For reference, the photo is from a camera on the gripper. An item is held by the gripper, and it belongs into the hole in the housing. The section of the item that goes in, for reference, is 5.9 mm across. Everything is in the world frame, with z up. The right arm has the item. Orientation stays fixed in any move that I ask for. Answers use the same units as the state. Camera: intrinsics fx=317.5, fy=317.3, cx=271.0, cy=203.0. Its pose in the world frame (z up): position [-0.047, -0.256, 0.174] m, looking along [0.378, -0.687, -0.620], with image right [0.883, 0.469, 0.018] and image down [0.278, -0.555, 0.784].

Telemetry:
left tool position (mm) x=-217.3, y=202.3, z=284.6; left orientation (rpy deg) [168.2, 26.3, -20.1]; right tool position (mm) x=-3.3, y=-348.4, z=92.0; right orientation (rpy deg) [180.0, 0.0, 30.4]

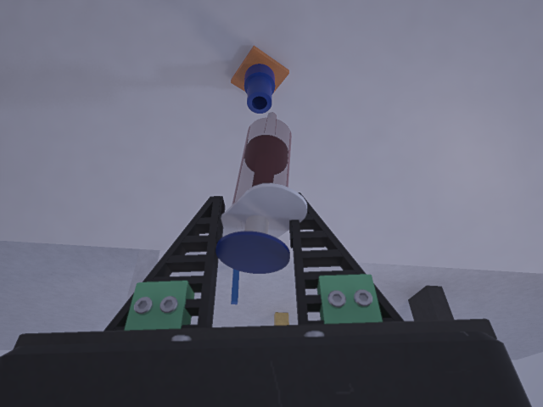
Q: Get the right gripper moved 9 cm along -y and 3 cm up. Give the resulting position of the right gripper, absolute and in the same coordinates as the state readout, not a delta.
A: x=-3.3, y=-438.4, z=122.0
